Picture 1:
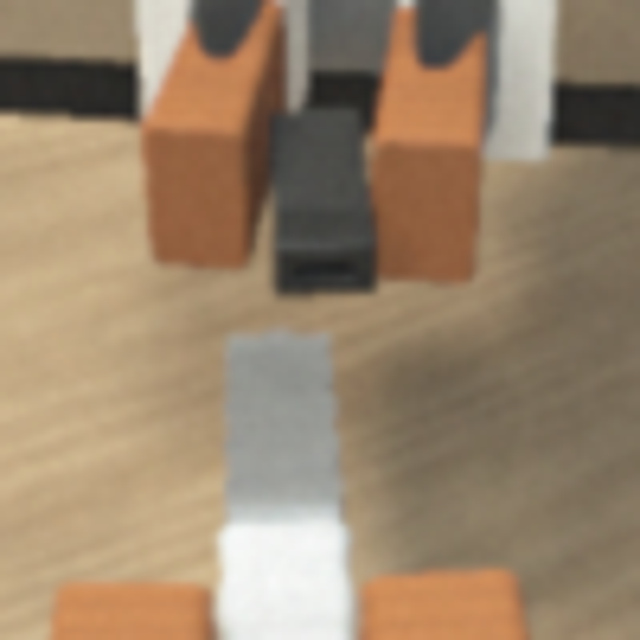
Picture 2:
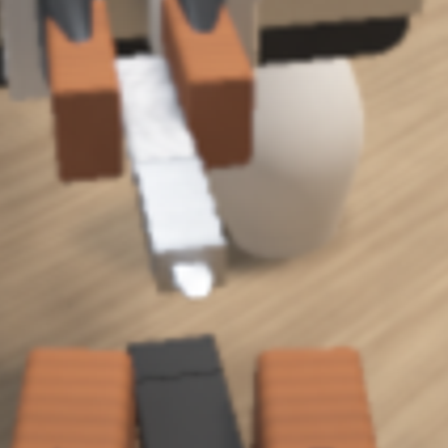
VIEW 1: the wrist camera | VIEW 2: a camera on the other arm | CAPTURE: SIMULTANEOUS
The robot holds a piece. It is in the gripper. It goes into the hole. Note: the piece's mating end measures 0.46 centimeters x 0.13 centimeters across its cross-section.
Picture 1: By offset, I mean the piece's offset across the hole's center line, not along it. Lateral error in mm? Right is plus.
-4.4 mm
